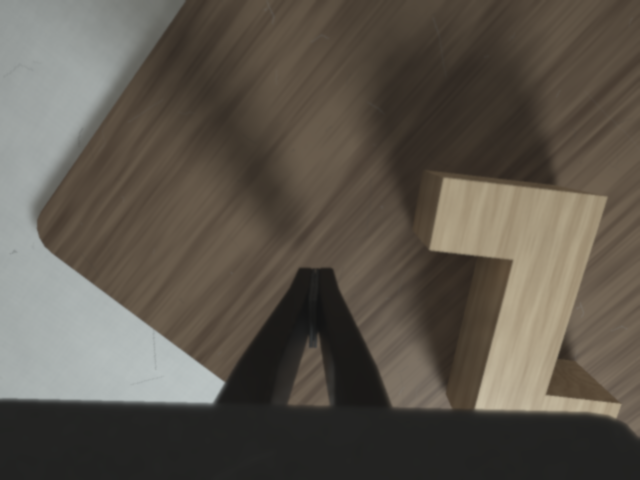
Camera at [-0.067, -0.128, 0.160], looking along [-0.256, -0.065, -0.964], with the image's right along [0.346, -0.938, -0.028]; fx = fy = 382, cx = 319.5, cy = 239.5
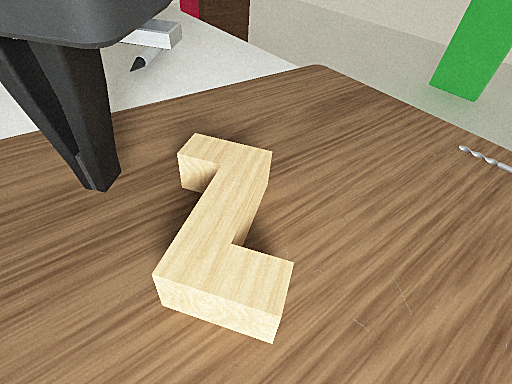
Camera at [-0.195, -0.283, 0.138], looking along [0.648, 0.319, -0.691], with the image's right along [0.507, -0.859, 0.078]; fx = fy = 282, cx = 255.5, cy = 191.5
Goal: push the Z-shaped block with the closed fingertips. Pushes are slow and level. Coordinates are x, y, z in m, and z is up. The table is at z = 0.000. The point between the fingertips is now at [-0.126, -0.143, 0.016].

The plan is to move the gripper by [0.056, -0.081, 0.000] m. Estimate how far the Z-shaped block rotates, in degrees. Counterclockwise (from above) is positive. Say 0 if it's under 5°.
-33
